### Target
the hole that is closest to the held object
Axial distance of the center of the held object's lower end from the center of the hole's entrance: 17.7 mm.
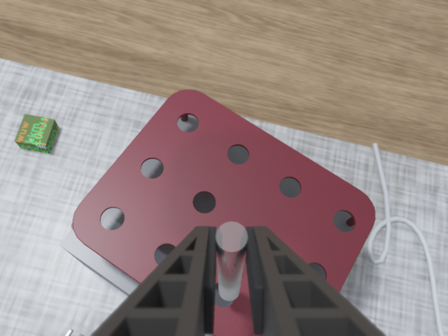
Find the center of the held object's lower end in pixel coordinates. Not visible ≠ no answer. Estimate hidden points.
(229, 290)
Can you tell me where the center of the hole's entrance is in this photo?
(223, 294)
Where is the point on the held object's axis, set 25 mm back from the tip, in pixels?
(229, 277)
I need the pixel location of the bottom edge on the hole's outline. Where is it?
(223, 307)
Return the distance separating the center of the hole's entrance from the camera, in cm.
22.8 cm
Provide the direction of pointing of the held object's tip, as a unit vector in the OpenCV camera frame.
[0.00, 0.47, 0.88]
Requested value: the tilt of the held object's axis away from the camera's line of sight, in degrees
12
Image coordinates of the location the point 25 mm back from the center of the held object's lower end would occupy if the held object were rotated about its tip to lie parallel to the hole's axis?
(235, 283)
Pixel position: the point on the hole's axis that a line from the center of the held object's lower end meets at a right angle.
(226, 290)
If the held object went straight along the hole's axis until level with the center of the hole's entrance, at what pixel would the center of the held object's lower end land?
(225, 294)
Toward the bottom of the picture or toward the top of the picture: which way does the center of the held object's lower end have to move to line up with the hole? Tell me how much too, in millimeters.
0 mm
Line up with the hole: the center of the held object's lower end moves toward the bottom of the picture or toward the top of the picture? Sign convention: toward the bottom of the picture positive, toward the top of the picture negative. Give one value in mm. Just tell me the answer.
0
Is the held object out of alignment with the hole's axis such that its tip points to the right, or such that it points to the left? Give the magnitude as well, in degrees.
5° right
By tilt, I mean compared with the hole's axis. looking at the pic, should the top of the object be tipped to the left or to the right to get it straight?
right
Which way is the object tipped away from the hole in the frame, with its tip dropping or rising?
dropping
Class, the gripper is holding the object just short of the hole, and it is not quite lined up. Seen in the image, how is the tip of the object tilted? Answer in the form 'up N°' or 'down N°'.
down 6°
